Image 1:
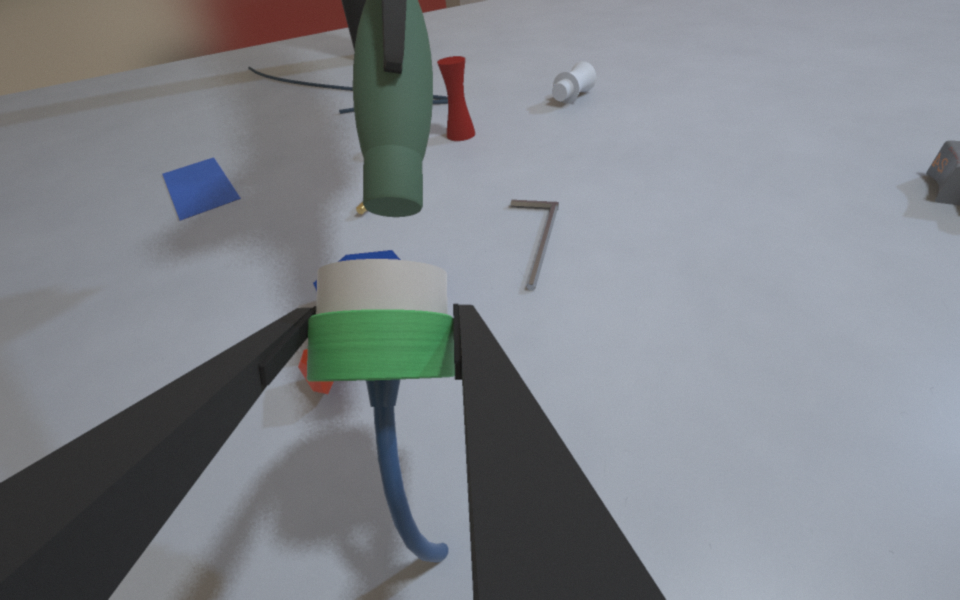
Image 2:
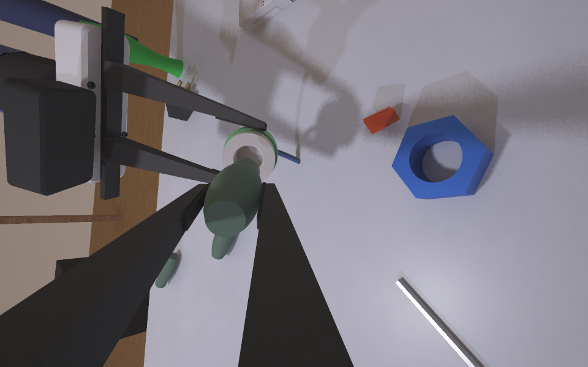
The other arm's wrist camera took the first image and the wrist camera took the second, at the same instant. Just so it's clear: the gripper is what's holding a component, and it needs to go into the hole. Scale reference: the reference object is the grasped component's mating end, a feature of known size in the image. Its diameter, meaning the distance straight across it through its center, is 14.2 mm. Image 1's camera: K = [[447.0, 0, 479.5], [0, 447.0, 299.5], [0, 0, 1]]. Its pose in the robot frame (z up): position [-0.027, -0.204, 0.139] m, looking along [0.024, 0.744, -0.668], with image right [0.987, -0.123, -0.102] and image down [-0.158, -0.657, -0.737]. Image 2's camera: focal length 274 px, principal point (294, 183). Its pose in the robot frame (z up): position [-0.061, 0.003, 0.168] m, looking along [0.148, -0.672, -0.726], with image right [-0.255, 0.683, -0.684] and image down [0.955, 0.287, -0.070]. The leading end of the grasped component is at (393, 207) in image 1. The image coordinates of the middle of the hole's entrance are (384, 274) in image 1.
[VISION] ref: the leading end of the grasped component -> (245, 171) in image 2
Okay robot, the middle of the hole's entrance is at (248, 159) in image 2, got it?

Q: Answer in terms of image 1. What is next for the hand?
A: Move the component 0.21 cm to the left. Then slide it straight in.

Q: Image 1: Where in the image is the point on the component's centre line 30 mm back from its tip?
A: (393, 93)

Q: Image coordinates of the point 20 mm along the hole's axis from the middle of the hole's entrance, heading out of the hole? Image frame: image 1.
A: (384, 192)

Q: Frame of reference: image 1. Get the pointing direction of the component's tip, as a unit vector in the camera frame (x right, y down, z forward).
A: [0.03, 0.99, -0.15]

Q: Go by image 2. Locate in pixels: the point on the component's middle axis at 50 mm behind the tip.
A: (228, 211)

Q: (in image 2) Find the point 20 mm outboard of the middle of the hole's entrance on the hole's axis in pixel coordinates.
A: (244, 168)

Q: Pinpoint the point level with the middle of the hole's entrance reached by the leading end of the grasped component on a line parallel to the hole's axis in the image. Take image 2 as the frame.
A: (248, 163)

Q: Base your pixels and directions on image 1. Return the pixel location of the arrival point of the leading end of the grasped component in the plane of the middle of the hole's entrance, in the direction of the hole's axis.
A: (393, 274)

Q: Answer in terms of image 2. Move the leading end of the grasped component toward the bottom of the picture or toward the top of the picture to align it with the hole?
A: Up

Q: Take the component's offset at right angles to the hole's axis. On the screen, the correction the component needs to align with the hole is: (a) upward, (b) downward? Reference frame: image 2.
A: (a) upward
